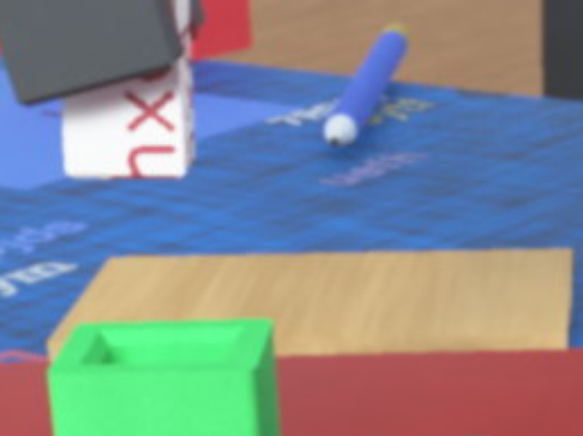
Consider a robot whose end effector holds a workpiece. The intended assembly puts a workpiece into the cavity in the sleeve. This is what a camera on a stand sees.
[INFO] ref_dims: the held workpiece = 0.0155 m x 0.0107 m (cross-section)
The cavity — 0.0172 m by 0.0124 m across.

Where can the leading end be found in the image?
[131, 170]
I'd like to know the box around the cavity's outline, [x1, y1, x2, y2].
[94, 330, 230, 360]
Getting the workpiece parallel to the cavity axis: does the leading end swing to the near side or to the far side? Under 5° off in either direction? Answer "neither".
neither
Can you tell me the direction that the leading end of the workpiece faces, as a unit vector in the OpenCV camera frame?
[0.01, 0.91, 0.42]
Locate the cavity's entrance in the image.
[163, 345]
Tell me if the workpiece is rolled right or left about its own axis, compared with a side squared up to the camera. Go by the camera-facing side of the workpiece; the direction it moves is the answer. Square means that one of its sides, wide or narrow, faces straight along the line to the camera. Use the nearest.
Left
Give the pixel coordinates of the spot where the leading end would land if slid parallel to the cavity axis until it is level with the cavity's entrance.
[148, 352]
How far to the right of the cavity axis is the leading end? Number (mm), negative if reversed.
-2
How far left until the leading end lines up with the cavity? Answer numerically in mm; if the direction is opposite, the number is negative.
-2
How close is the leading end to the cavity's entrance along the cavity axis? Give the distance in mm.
25 mm
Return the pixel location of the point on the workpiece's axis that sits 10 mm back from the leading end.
[127, 94]
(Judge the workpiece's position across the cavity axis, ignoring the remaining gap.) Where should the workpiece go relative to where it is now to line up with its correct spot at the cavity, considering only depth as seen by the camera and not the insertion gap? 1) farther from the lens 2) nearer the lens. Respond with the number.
1
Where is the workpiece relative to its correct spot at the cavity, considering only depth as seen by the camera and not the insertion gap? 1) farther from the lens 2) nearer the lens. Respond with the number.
2
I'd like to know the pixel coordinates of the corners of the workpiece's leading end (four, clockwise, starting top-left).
[85, 162], [188, 163], [178, 178], [73, 177]
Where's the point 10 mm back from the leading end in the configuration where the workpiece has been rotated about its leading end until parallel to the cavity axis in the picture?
[124, 94]
